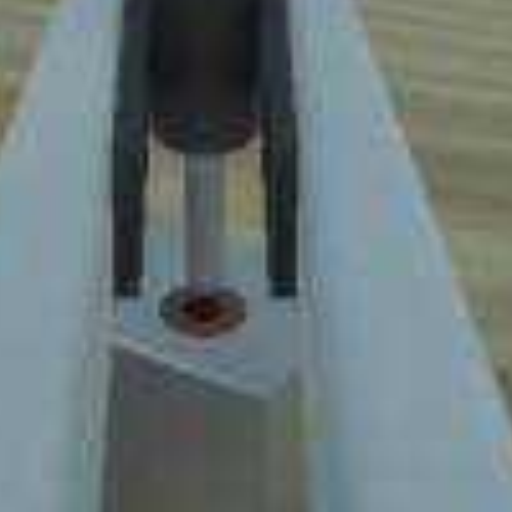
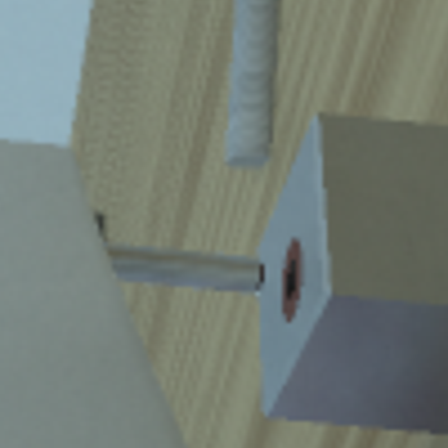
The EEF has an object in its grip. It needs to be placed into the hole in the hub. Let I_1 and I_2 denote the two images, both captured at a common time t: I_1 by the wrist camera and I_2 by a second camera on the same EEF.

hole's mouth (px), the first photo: (203, 309)
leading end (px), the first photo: (204, 282)
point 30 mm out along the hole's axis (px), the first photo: (203, 51)
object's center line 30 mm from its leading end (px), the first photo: (204, 20)
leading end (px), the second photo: (261, 276)
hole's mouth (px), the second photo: (291, 279)
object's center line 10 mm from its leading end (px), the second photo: (171, 267)
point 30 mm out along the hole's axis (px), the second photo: (20, 253)
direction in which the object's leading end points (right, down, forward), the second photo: [0.99, 0.10, 0.03]
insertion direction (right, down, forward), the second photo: [0.99, 0.10, 0.03]
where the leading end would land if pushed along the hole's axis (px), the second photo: (292, 279)
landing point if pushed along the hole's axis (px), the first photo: (204, 309)
